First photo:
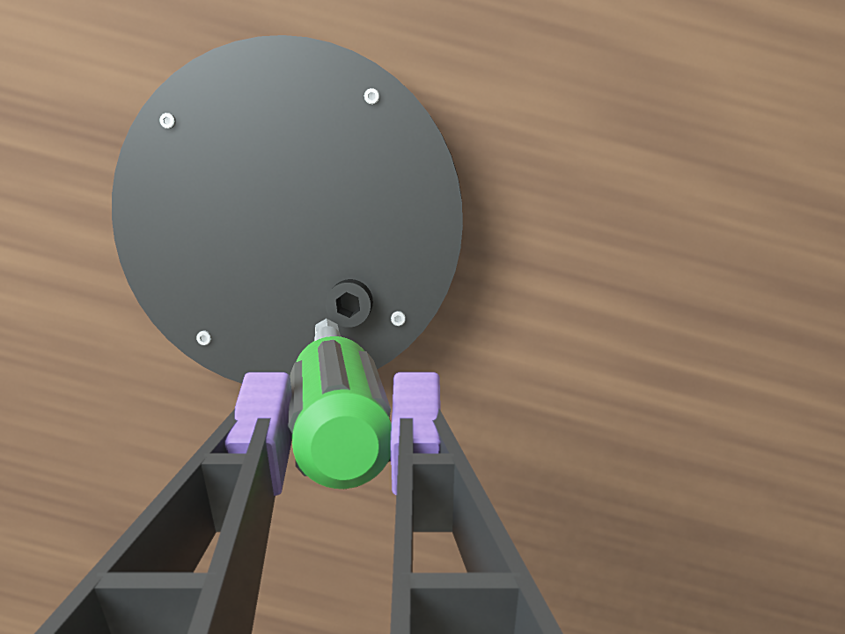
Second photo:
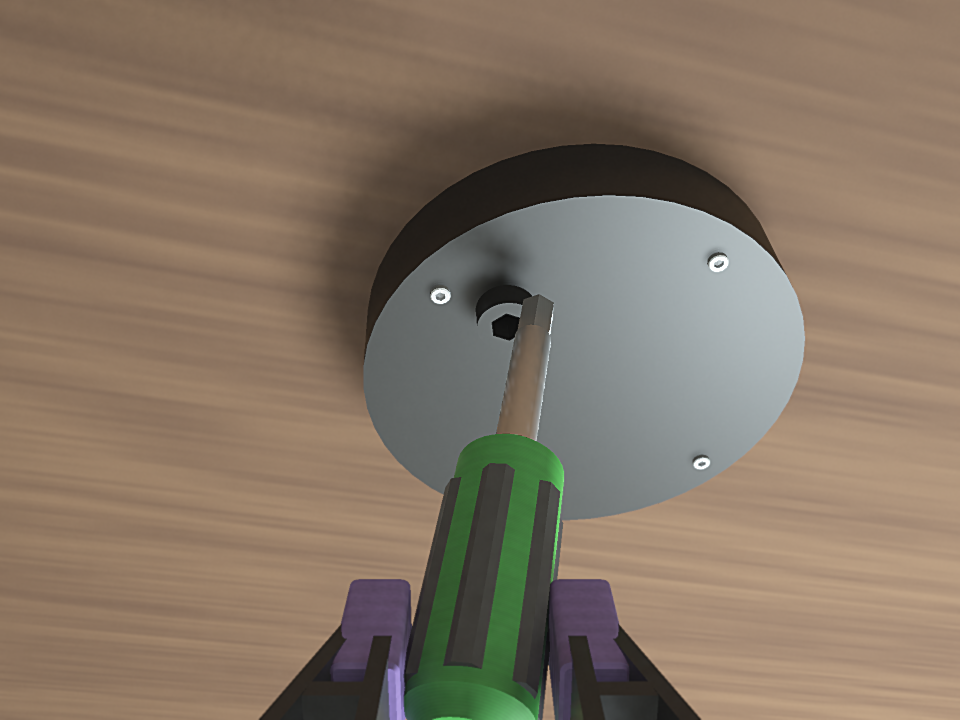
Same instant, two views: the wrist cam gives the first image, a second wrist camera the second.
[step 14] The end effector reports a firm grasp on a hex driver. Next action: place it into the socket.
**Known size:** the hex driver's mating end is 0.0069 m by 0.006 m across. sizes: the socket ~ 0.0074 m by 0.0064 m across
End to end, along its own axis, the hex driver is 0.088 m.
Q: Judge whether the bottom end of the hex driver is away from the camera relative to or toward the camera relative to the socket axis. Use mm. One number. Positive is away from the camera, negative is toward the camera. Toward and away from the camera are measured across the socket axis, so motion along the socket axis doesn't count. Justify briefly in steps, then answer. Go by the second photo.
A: The second photo: leading end at (538, 306), socket at (507, 327)
The first photo: leading end at (326, 330), socket at (347, 305)
Let g be the gap along the axis, d the offset away from the second photo's camera, and s the offset to the right in the second photo
s ≈ 6.6 mm
In the second photo it looks -3.4 mm out along the axis: 0.65 g + 0.76 d - 0.02 s = -3.4
In the first photo it looks 9.1 mm out along the axis: 0.23 g - 0.69 d + 0.69 s = 9.1
Solving: g = 1.9 mm, d = -5.9 mm
Answer: -5.9

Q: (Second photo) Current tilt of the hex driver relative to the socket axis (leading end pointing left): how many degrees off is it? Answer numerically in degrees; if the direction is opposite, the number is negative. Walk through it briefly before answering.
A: Leading end at (538, 306)
50 mm back along its center line: (505, 502)
If it were straight, that would be at (568, 507)
The difference has a component of 62.7 px left
At about 6.44 px/mm, that's 62.7 / 6.44 = 9.7 mm
Its back end leans asin(9.7 / 50) = 11° that way, so its leading end points right
Answer: -11

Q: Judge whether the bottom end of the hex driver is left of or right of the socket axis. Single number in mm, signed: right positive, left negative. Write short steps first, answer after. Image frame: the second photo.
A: Leading end at (538, 306), socket at (507, 327)
Gap along the axis ≈ 2.1 mm
Pushed straight in, it lands at (537, 300)
Its miss has a component of 32.8 px right
Scale that way ≈ 4.98 px/mm
Offset = 32.8 / 4.98 = 6.6 mm
Answer: 6.6

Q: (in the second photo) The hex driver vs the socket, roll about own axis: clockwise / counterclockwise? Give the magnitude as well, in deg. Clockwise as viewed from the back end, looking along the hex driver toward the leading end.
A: 7° clockwise

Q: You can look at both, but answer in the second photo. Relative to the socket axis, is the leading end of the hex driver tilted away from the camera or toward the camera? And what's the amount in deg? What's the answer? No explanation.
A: 2° away
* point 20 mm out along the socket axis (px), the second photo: (515, 396)
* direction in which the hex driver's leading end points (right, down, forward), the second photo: [0.15, -0.65, 0.74]
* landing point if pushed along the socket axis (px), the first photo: (327, 328)

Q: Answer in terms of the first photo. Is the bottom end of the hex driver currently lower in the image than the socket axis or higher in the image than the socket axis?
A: lower

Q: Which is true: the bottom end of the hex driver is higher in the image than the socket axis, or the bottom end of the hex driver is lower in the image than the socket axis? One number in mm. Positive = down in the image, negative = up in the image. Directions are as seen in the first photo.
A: 6.8
